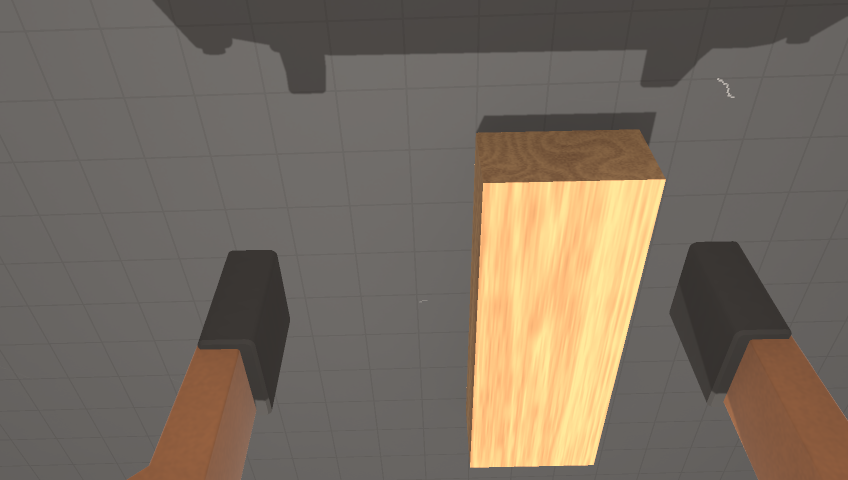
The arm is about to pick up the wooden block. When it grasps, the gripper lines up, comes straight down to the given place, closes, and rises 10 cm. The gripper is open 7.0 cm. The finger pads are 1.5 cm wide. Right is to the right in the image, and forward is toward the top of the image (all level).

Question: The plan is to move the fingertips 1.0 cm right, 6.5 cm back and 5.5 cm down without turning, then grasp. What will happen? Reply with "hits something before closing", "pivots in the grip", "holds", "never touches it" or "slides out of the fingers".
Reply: hits something before closing
